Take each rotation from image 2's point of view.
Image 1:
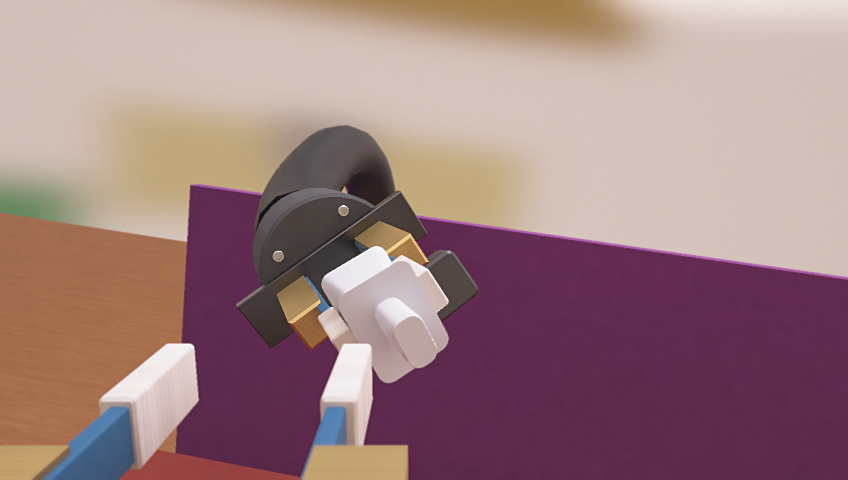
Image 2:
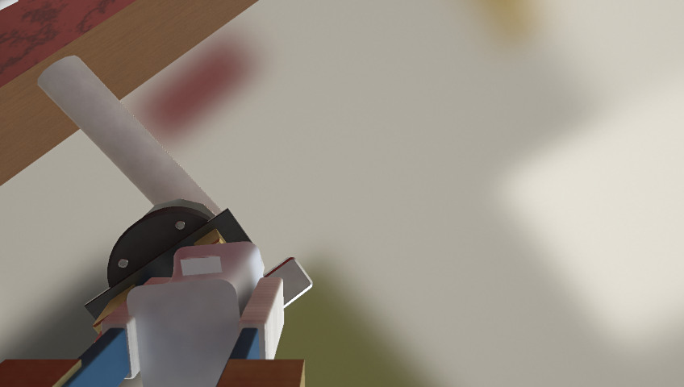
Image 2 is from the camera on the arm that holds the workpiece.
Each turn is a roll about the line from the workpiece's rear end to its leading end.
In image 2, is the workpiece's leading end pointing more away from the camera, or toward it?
away
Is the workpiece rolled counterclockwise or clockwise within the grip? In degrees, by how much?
counterclockwise, 5.3 deg
